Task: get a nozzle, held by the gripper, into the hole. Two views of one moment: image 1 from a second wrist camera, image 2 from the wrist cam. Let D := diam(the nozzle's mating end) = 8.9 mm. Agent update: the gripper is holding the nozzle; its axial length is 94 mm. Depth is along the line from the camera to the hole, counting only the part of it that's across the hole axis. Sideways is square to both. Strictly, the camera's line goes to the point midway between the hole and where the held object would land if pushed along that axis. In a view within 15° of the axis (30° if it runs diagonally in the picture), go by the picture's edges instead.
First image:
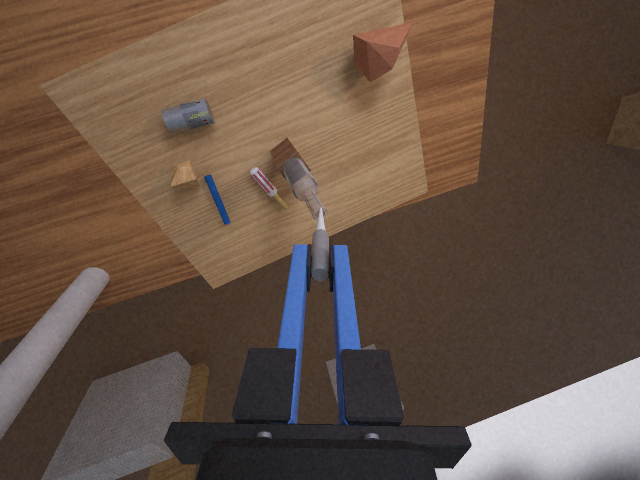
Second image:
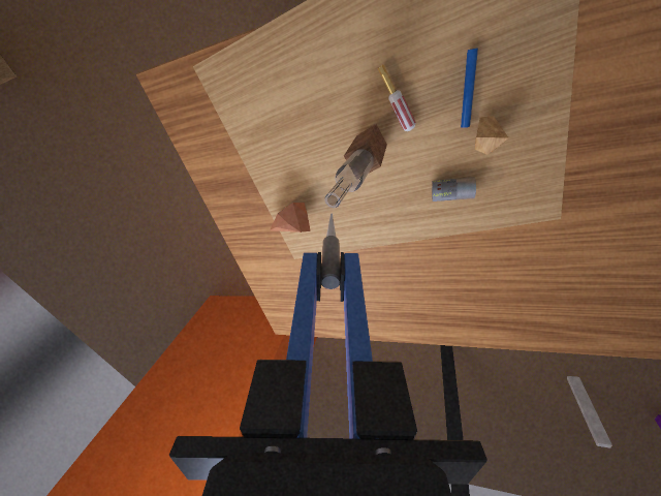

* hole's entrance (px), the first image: [320, 214]
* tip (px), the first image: [320, 208]
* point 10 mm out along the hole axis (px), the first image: [323, 219]
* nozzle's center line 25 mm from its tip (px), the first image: [320, 221]
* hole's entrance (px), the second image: [332, 200]
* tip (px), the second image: [331, 214]
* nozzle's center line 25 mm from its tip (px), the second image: [331, 227]
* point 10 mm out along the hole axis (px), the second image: [329, 204]
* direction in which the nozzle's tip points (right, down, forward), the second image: [0.01, -0.56, 0.83]
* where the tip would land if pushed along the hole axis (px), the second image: [333, 211]
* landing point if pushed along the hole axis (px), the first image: [319, 205]
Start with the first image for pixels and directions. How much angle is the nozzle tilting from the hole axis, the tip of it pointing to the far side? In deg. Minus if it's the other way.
8.4
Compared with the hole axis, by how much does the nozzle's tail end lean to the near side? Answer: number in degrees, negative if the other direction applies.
8.4
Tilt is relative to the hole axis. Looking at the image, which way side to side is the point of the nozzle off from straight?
Right
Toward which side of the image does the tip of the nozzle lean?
Right
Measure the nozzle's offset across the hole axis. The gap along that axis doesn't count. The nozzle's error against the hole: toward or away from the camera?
Toward
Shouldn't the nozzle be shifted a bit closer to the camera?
No
